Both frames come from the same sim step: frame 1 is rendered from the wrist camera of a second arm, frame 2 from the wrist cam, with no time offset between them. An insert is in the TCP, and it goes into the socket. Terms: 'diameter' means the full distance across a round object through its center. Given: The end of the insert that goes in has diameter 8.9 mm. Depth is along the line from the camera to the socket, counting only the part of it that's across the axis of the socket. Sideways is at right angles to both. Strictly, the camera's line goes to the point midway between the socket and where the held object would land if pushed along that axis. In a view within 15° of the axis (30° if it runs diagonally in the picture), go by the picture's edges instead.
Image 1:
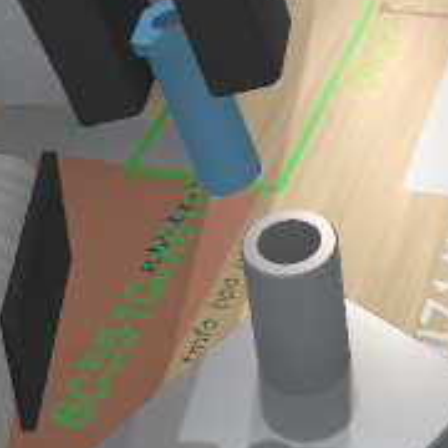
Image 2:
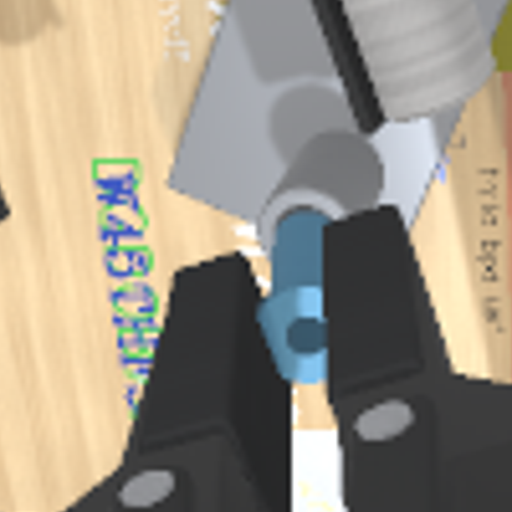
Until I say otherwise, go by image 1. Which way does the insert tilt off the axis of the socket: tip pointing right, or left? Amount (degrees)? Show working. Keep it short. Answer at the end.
Tip at [231, 175]
20 mm back along its center line: [182, 55]
If it were straight, that would be at [212, 54]
The difference has a component of 30.3 px left
At about 7.66 px/mm, that's 30.3 / 7.66 = 4.0 mm
Its tail end leans asin(4.0 / 20) = 12° that way, so its tip points right
Final answer: right, 12°
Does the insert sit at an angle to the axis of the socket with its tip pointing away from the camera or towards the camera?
towards
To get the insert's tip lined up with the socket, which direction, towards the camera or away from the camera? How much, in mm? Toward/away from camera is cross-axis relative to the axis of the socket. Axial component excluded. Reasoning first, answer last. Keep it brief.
Image 1: tip at [231, 175], socket at [289, 241]
Image 2: tip at [307, 243], socket at [306, 236]
Let g be the gap along the axis, d the offset away from image 1's camera, and s the offset to the right in image 1
s ≈ -6.8 mm
In image 1 it looks 9.8 mm out along the axis: 0.75 g + 0.67 d + 0.02 s = 9.8
In image 2 it looks 0.6 mm across the axis (right is positive): 0.83 d - 0.56 s = 0.6
Solving: g = 16.7 mm, d = -3.9 mm
Final answer: away, 3.9 mm
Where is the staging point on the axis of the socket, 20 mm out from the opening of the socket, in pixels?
[274, 132]
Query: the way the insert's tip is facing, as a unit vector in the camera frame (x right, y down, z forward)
[0.30, 0.87, 0.38]
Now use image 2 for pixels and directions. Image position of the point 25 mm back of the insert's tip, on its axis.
[307, 333]
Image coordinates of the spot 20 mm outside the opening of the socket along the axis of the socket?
[272, 299]
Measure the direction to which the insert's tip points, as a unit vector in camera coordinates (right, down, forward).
[0.00, -0.34, 0.94]
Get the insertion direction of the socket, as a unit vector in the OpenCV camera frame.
[0.22, -0.35, 0.91]
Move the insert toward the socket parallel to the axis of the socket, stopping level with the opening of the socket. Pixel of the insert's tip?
[333, 194]
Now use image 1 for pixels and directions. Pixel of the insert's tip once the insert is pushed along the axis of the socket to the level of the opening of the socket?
[245, 267]
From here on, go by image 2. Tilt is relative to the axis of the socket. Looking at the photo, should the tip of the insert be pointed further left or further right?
It should be pointed further right.
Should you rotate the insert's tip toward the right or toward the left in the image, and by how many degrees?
Toward the right, 11°
